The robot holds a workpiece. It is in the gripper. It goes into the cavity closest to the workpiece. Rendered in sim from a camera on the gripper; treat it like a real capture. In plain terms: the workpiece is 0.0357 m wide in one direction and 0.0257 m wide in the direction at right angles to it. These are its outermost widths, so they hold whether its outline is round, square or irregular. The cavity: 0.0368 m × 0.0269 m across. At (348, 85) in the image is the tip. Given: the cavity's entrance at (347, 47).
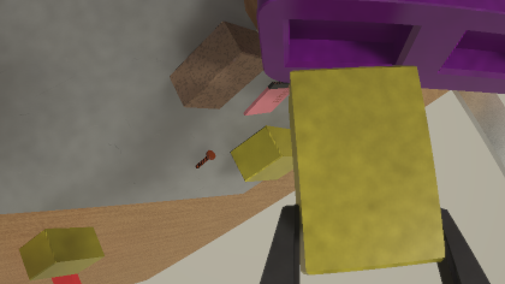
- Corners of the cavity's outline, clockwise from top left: (288, 22), (415, 28), (395, 69), (288, 65)
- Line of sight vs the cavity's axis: 61 degrees
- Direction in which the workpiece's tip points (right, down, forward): [-0.06, -0.97, 0.25]
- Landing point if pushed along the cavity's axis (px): (346, 46)
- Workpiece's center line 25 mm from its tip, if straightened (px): (349, 166)
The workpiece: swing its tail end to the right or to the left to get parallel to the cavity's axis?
Left
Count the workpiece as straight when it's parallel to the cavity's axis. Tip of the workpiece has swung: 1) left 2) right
1
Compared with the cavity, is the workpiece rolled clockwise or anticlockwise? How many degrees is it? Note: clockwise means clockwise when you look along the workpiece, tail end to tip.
1 degree clockwise
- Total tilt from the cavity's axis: 6 degrees
